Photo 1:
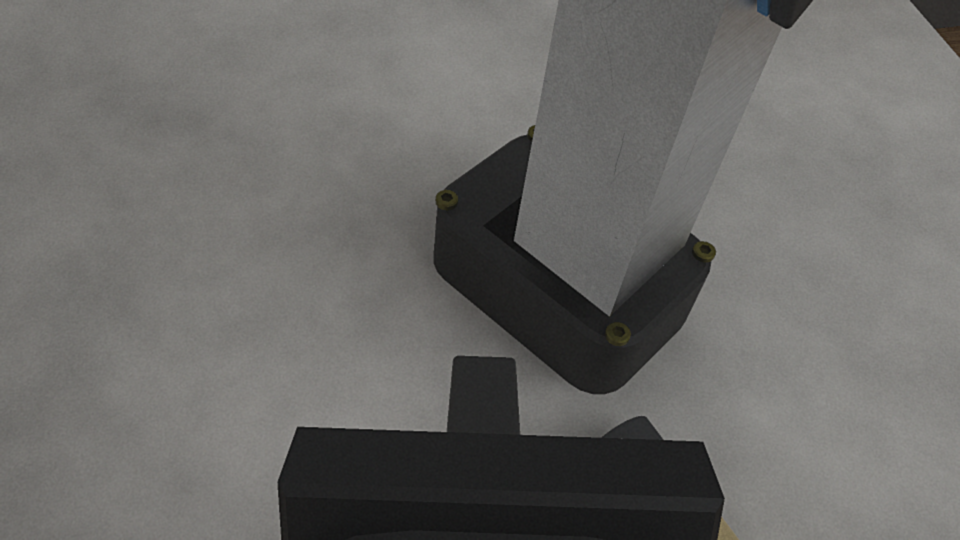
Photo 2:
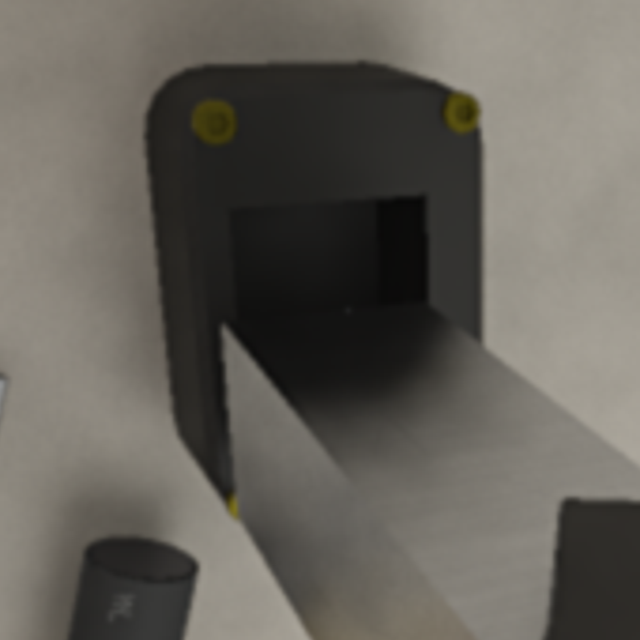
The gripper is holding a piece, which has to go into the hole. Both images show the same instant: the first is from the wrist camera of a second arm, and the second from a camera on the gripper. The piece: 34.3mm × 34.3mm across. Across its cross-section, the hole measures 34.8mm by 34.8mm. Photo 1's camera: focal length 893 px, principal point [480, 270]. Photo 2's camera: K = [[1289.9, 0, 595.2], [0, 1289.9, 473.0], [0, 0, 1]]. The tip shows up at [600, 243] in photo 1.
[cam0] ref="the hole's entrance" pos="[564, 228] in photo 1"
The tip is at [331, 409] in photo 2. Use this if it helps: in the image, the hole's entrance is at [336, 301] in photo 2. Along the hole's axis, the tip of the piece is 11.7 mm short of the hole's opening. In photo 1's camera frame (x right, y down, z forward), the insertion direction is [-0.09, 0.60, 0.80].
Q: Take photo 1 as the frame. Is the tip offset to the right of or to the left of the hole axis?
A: Right
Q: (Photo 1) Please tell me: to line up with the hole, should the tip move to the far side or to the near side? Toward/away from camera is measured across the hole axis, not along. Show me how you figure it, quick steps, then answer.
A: Photo 1: tip at [600, 243], hole at [564, 228]
Photo 2: tip at [331, 409], hole at [336, 301]
Let g be the gap along the axis, d the offset away from photo 1's camera, and s the offset to the right in photo 1
s ≈ 11.0 mm
In photo 1 it looks -1.6 mm out along the axis: 0.66 g + 0.75 d - 0.02 s = -1.6
In photo 2 it looks 14.9 mm across the axis (down is positive): -0.94 d + 0.34 s = 14.9
Solving: g = 11.4 mm, d = -11.9 mm
Final answer: Far side
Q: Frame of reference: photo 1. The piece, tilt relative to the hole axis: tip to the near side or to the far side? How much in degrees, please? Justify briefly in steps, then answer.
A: Tip at [600, 243]
50 mm back along its center line: [640, 115]
If it were straight, that would be at [641, 110]
The difference has a component of 4.5 px to the near side
At about 2.84 px/mm, that's 4.5 / 2.84 = 1.6 mm
Its back end leans asin(1.6 / 50) = 2° that way, so its tip points to the far side
Final answer: Far side, 2°
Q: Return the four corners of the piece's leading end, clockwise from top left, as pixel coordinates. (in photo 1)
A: [513, 240], [591, 177], [684, 245], [609, 316]
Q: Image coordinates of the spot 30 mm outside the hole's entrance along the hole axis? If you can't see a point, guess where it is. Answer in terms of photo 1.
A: [582, 158]
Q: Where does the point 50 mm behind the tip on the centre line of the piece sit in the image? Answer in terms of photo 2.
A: [440, 532]
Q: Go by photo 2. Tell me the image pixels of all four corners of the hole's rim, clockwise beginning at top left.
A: [228, 208], [427, 194], [430, 381], [244, 408]
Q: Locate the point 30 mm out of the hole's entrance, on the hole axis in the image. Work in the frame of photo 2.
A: [399, 350]
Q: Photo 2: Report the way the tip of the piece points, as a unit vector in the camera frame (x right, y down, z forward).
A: [-0.47, -0.38, 0.80]
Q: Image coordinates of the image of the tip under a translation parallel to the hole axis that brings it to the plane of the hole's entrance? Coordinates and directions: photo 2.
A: [310, 387]
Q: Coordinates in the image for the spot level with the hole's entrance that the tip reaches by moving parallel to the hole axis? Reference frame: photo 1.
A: [592, 268]
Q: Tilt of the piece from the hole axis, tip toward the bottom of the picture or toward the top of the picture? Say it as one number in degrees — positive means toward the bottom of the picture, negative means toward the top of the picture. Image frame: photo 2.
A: -1
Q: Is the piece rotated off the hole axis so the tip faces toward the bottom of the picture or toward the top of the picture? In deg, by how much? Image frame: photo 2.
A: Up, 1°
